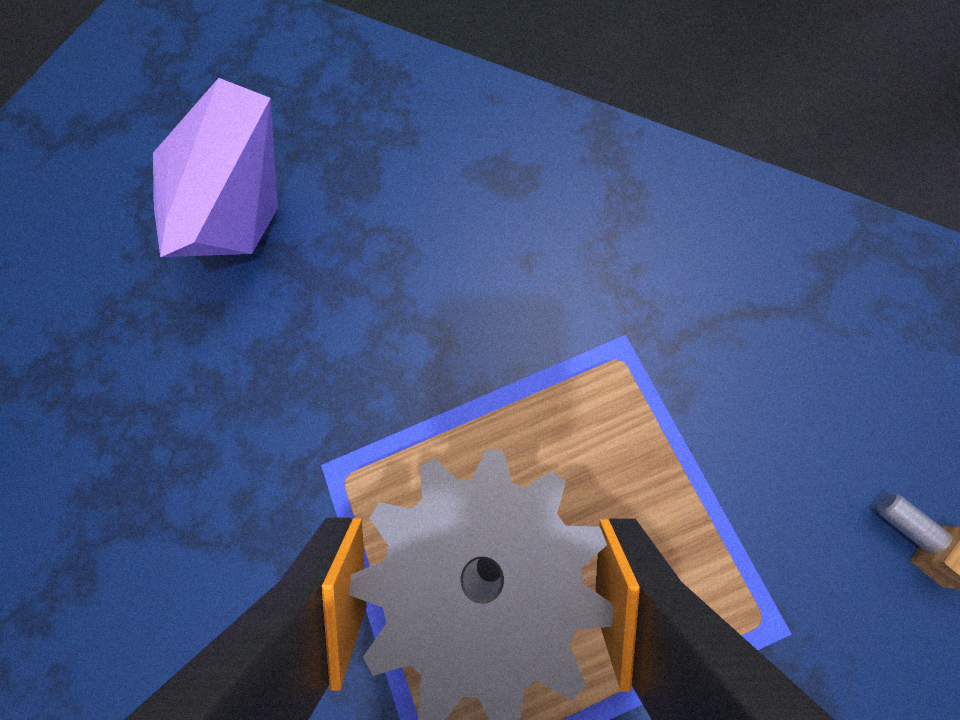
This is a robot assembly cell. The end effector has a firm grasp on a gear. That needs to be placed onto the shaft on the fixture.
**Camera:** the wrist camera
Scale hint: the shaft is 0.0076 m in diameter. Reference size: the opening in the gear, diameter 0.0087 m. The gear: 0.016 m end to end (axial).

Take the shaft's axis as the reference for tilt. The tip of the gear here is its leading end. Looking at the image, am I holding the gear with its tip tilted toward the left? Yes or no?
Yes
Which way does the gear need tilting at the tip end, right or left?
Right
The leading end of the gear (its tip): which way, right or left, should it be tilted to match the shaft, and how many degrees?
Right, 4°
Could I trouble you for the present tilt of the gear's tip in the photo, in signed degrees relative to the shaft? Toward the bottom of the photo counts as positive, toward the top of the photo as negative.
+5°
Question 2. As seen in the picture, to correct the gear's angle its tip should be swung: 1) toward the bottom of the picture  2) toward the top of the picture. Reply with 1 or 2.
2
